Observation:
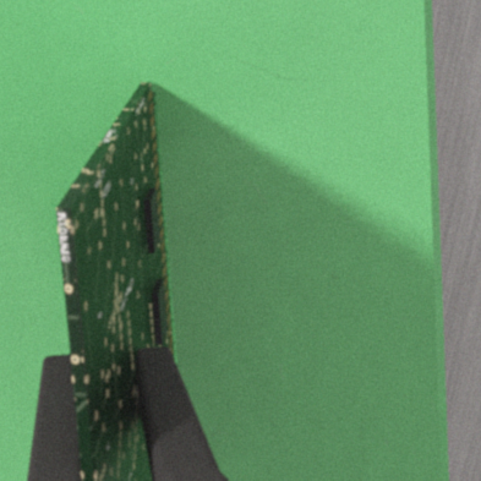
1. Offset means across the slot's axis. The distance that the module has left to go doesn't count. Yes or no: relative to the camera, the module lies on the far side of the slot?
No

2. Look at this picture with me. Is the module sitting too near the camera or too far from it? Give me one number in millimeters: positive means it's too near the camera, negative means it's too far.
+2.5 mm

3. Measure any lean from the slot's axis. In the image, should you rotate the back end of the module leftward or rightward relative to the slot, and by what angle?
Rightward, 14°

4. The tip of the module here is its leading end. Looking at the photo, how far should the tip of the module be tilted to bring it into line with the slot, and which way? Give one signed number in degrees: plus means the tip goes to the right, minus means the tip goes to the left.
-14°

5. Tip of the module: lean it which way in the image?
Left
